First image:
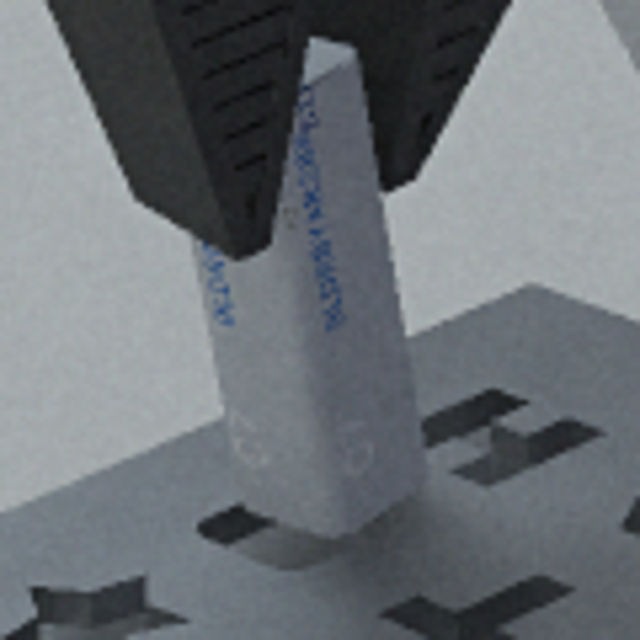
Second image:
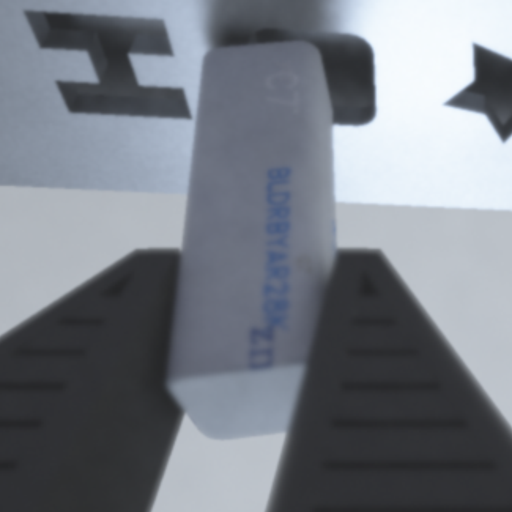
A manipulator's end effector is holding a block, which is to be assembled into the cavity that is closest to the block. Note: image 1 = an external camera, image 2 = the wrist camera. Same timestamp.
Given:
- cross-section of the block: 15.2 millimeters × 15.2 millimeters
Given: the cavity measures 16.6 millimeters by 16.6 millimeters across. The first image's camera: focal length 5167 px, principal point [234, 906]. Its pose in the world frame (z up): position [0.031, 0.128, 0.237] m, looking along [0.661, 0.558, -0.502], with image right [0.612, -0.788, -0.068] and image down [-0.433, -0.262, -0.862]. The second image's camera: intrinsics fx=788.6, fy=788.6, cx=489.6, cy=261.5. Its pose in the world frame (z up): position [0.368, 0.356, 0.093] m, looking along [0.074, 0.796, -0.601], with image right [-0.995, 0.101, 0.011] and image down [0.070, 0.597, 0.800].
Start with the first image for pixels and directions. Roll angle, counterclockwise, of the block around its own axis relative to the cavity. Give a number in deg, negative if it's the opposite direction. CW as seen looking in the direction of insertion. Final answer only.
5
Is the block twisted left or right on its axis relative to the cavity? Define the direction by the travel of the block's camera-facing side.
right
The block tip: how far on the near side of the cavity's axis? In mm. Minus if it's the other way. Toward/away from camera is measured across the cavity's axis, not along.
-4.4
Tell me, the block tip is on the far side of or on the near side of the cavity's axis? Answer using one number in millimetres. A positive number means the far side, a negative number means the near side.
4.4
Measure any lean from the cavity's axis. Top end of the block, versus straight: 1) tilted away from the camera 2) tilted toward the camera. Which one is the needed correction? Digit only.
1
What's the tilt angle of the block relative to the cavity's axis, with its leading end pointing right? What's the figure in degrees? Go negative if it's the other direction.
6
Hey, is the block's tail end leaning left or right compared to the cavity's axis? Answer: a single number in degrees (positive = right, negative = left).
-6
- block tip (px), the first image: [336, 492]
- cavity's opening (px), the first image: [297, 524]
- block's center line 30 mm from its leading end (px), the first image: [288, 233]
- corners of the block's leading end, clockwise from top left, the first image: [238, 508], [331, 443], [434, 476], [341, 542]
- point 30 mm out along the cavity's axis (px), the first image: [278, 250]
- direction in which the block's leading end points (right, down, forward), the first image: [0.17, 0.81, 0.56]
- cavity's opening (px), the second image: [315, 80]
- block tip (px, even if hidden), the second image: [270, 87]
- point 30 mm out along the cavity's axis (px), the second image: [284, 252]
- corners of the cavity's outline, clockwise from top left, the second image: [245, 26], [374, 34], [377, 127], [263, 121]
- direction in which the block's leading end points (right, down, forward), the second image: [-0.14, -0.80, 0.58]
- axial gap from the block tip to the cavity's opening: 1.2 mm
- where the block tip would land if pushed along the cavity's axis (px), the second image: [271, 81]
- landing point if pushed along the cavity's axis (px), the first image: [337, 502]
